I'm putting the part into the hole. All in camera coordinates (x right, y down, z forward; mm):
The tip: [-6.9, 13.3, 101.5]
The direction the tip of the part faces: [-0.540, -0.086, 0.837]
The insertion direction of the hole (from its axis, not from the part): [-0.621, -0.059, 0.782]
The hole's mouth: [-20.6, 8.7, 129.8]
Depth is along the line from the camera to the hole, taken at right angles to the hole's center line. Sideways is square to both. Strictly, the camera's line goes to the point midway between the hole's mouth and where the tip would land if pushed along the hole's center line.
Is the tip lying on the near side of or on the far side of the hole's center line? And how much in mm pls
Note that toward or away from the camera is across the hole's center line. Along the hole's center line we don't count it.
6 mm to the near side
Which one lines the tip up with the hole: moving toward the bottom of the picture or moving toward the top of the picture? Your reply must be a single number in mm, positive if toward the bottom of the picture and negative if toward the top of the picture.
-4
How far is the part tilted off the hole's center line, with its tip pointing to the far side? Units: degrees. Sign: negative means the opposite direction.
+5
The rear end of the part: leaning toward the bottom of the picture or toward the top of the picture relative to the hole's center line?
down
